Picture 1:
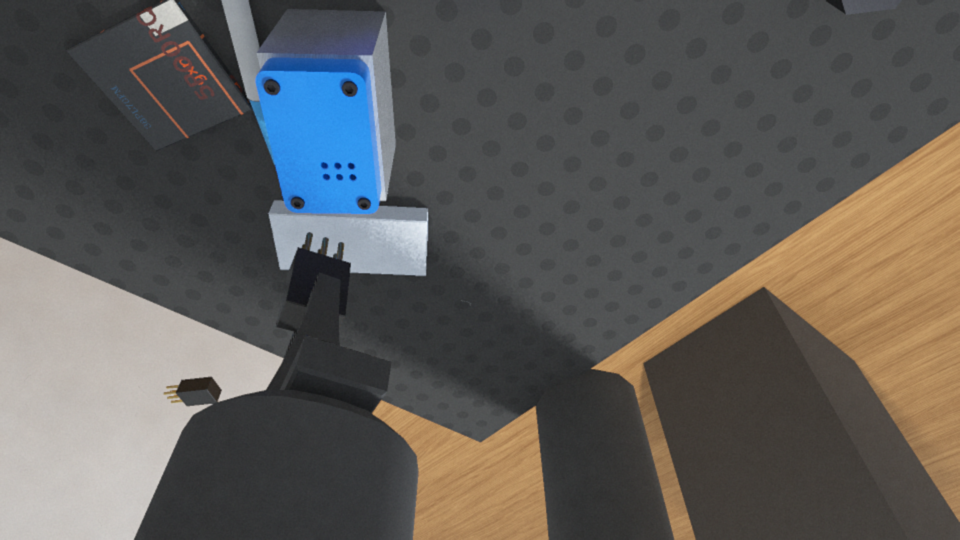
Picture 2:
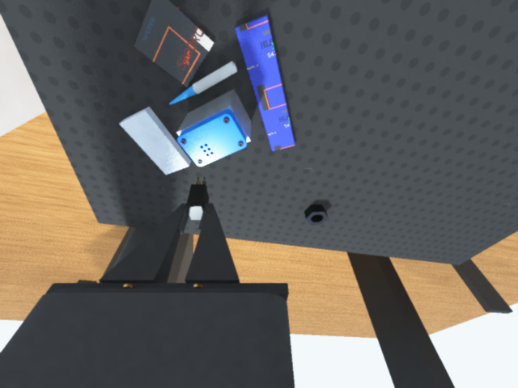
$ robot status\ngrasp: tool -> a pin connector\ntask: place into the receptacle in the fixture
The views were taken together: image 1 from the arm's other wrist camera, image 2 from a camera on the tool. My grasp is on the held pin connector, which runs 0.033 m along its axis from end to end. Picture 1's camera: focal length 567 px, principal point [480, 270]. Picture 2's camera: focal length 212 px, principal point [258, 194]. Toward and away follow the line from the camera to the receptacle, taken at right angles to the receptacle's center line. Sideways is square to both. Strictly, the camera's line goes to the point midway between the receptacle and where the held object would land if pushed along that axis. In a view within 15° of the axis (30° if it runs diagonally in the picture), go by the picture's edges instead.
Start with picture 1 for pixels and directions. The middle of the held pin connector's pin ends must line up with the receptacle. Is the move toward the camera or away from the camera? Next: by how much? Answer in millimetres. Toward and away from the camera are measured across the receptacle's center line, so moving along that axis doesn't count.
away, 4 mm
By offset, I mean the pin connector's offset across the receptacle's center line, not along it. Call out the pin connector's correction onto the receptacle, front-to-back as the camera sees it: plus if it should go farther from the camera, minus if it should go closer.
+4 mm
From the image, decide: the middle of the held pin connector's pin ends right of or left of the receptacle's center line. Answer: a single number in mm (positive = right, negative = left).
2
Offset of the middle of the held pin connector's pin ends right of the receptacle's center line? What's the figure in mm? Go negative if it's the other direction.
2
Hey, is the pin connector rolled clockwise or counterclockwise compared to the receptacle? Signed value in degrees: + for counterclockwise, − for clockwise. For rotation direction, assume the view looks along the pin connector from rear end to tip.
-26
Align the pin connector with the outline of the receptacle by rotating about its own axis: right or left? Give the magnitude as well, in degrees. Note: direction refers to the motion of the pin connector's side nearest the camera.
left, 26°
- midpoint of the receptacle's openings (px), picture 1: [338, 171]
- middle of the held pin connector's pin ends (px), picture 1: [323, 245]
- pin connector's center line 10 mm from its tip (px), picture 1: [319, 266]
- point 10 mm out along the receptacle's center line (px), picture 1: [333, 186]
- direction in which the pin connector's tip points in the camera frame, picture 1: [-0.10, -0.67, 0.74]
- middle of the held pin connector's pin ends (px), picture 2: [202, 182]
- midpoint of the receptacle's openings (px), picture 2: [206, 150]
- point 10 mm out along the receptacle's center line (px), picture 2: [205, 155]
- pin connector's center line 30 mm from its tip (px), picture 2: [196, 209]
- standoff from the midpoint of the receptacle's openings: 48 mm
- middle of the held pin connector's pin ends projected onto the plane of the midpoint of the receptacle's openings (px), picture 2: [211, 151]
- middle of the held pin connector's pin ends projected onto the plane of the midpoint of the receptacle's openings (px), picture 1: [346, 165]
